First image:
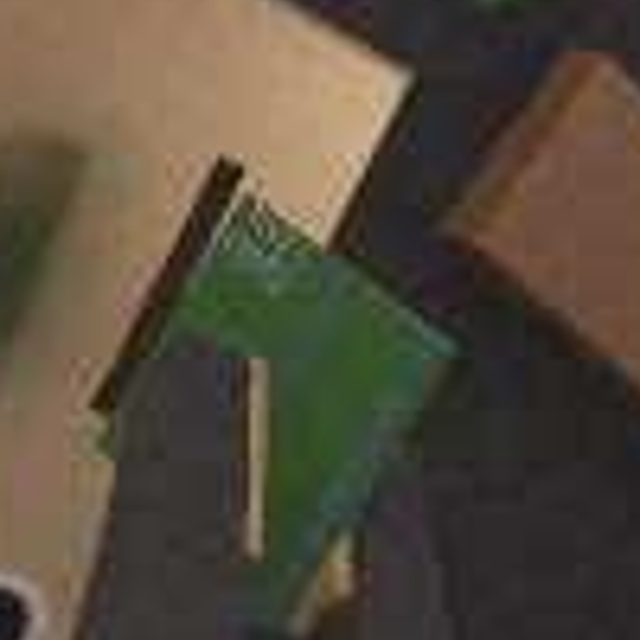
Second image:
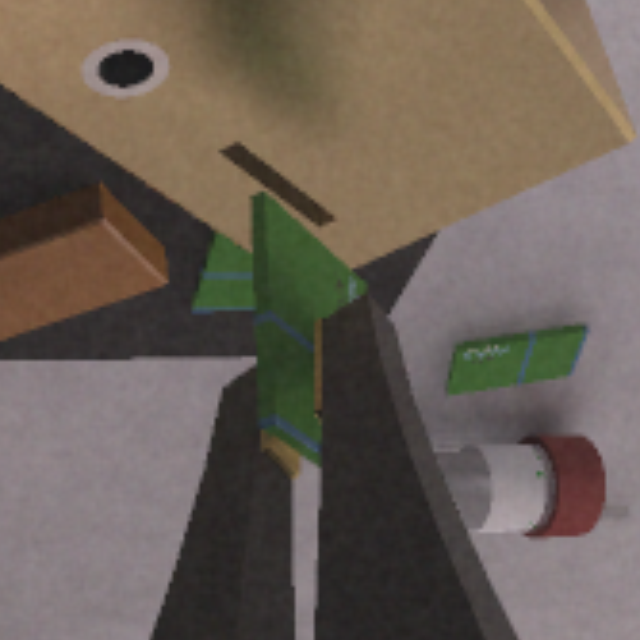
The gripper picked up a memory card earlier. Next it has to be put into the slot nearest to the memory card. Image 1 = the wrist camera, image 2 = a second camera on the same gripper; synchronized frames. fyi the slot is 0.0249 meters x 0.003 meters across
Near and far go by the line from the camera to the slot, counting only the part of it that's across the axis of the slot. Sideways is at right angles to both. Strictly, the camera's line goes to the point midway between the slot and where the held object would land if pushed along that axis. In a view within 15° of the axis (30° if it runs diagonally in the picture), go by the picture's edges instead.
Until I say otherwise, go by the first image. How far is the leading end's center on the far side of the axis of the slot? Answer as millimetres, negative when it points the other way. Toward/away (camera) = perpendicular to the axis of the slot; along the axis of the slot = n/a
-3.6
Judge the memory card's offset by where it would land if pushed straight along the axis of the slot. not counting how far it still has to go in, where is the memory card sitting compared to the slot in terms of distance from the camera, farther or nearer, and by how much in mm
nearer, 3.6 mm
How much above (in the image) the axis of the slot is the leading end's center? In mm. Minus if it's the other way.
-2.1
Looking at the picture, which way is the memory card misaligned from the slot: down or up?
Down
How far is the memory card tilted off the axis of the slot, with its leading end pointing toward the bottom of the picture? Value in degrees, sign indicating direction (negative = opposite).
-7
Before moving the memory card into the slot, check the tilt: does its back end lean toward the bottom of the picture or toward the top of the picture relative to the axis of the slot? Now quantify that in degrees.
down, 7°
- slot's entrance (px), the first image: x=168, y=289
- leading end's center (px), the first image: x=177, y=322
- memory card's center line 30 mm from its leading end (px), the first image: x=345, y=478
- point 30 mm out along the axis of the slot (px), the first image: x=335, y=379
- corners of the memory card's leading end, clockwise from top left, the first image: x=242, y=191, x=262, y=202, x=113, y=450, x=93, y=441
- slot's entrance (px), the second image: x=280, y=186
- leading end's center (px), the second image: x=310, y=240
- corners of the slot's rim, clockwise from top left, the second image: x=218, y=151, x=237, y=141, x=337, y=218, x=319, y=227
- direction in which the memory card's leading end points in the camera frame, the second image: [-0.06, -0.80, 0.60]
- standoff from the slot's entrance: 11.2 mm
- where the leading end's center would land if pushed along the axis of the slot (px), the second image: x=296, y=169
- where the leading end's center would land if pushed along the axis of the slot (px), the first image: x=123, y=291
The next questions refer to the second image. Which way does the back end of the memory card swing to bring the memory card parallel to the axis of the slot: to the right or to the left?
right
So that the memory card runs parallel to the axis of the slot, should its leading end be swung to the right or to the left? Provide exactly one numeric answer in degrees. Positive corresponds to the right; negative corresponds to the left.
-5
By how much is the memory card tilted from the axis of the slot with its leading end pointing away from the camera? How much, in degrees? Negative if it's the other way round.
6
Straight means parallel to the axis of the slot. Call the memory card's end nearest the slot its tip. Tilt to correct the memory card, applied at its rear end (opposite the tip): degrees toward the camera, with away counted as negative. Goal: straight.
-6°
